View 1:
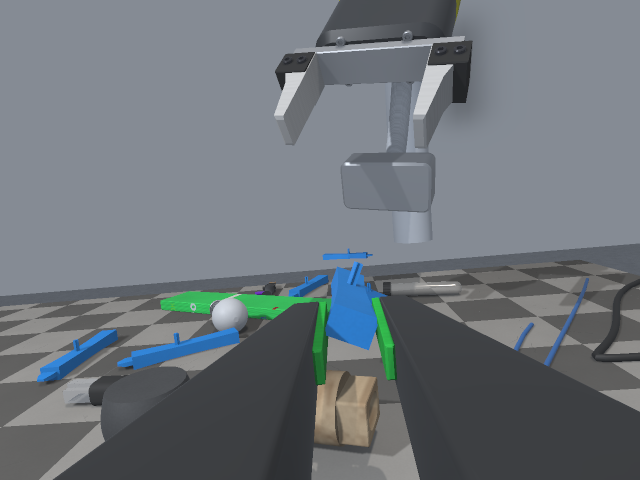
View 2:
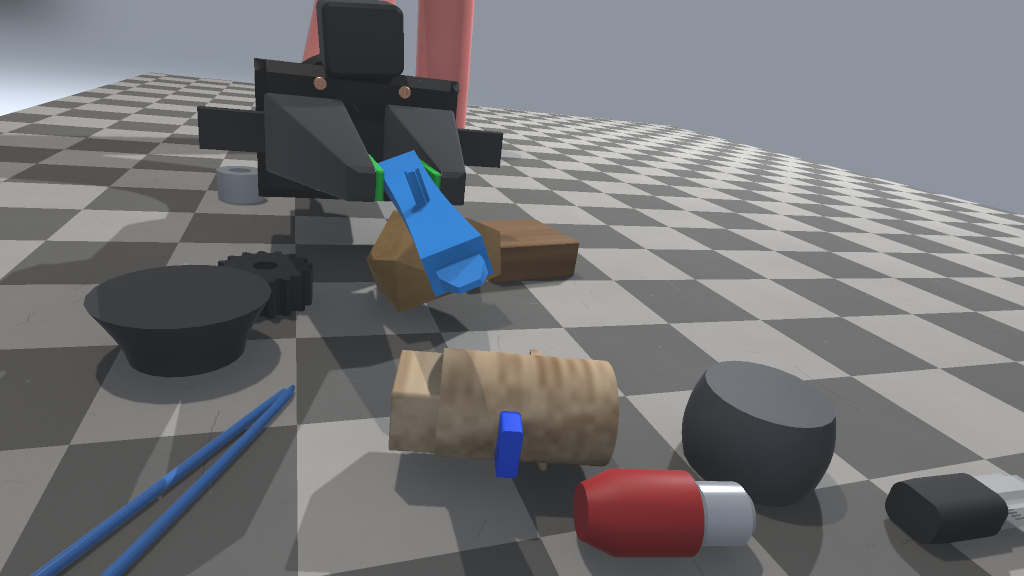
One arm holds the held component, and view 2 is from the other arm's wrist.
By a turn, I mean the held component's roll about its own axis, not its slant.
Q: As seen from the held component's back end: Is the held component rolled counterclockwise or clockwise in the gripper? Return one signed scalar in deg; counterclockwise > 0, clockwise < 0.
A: -24
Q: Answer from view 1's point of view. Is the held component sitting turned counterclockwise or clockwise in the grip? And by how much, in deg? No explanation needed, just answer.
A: Clockwise, 24°
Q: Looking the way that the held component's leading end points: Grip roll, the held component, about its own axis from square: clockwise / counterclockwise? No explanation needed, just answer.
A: Clockwise
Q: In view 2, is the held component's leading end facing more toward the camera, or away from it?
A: Toward
